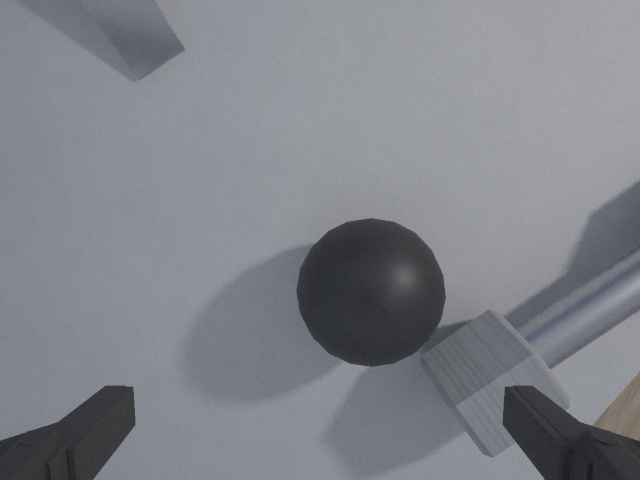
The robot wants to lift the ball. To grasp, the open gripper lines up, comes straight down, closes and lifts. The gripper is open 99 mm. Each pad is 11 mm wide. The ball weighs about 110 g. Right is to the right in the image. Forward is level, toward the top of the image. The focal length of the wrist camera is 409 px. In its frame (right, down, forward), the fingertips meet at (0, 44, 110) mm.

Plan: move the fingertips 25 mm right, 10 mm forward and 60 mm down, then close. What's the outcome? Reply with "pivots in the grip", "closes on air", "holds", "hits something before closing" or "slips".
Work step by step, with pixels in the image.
Open fingertips: (258, 305) and (499, 305)
Their height above the table: 64 mm
Way in: clear.
The fingers overlap it by 6 mm from their tips.
They meet a corner or a slope.
That's too steep for friction to hold.
Answer: slips

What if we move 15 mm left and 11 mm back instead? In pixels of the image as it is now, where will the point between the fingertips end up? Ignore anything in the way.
(262, 442)

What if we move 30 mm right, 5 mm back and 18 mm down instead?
(413, 388)

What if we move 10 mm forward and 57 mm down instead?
(319, 306)

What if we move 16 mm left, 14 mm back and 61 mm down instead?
(281, 360)

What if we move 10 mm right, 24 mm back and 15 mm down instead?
(351, 451)

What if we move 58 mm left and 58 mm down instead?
(177, 330)

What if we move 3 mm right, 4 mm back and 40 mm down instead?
(327, 357)
